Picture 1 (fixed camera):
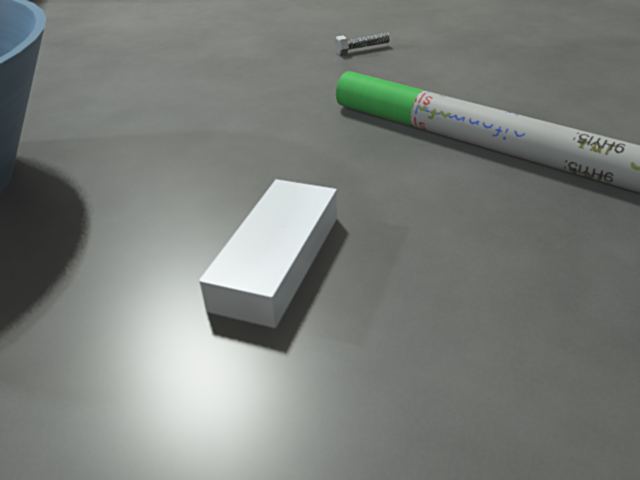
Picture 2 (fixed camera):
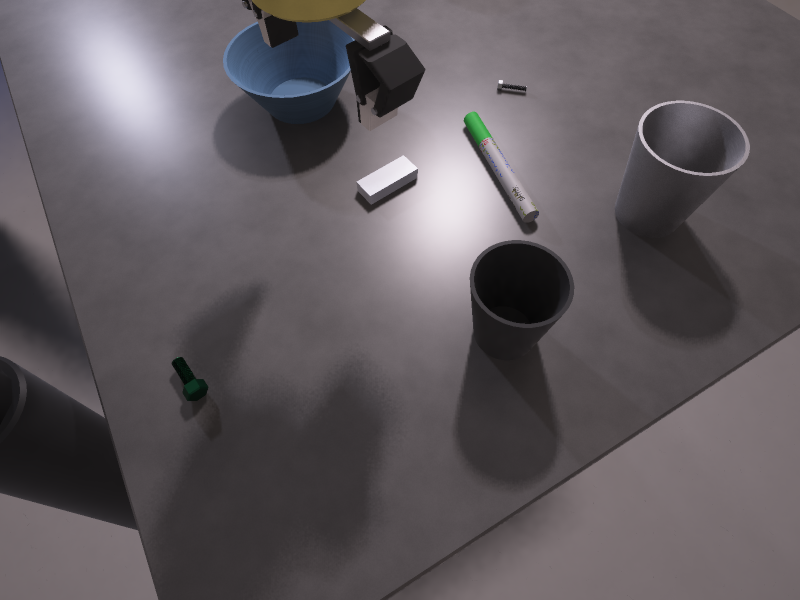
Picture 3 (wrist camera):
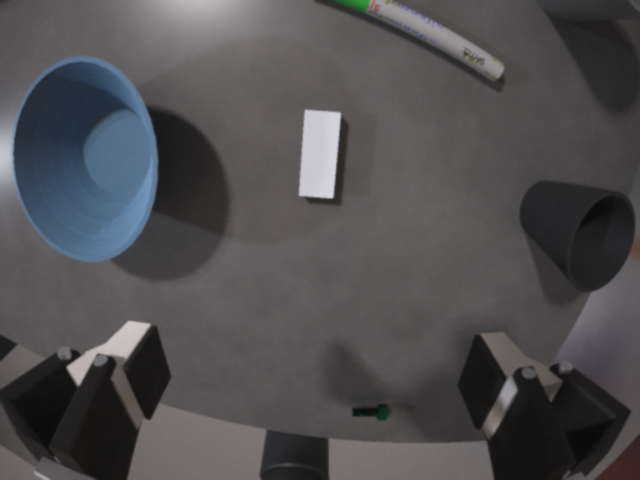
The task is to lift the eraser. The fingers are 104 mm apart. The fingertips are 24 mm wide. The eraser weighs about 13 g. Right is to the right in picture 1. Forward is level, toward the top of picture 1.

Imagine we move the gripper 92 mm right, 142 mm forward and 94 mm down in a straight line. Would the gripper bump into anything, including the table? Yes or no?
No
